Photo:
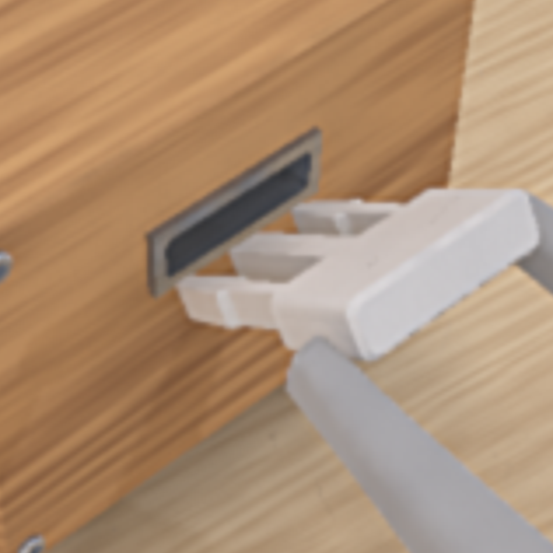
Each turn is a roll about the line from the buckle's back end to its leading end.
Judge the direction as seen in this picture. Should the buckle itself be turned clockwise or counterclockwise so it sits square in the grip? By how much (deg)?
Counterclockwise, 1.0°
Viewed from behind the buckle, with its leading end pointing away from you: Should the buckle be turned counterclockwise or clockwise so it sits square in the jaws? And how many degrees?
Counterclockwise, 1.0°
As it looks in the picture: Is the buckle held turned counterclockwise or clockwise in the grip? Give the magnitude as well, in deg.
Clockwise, 1.0°
